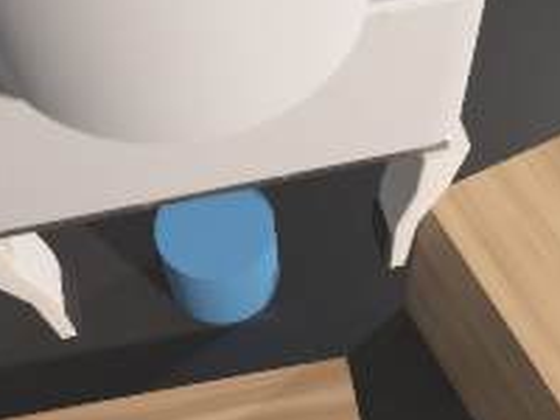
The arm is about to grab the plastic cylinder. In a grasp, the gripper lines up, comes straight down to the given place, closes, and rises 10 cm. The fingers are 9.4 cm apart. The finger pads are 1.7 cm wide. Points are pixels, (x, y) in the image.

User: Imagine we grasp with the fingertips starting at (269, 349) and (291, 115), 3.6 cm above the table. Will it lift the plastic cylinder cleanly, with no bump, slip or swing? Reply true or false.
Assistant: false
